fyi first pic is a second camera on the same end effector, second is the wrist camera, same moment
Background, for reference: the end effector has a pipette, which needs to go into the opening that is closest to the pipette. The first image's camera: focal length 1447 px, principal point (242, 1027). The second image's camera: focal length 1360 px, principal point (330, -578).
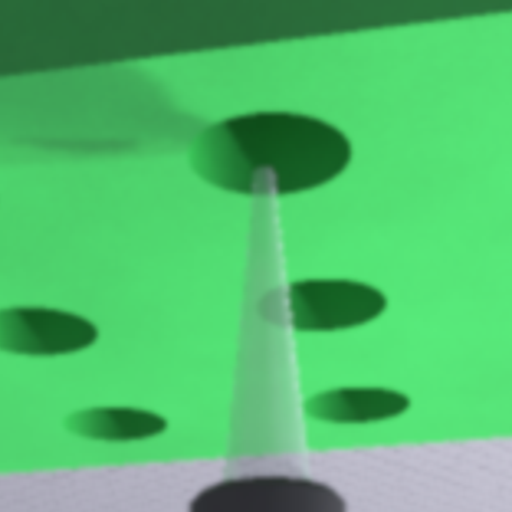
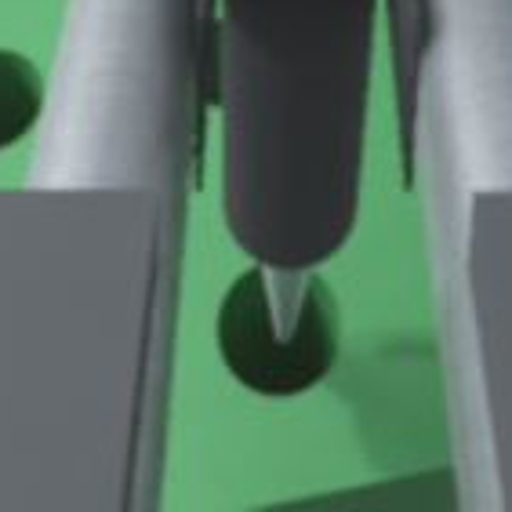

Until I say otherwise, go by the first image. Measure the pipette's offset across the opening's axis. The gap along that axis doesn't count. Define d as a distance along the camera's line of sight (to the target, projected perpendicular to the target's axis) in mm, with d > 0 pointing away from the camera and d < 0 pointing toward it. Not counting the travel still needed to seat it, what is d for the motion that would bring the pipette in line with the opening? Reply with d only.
2.3
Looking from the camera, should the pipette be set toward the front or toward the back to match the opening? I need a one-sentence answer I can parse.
It should be set toward the back.
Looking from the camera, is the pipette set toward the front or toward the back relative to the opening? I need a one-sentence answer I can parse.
It is set toward the front.
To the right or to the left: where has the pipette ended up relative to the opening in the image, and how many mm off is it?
To the left, 0.6 mm
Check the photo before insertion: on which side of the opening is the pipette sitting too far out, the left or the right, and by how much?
The left, 0.6 mm
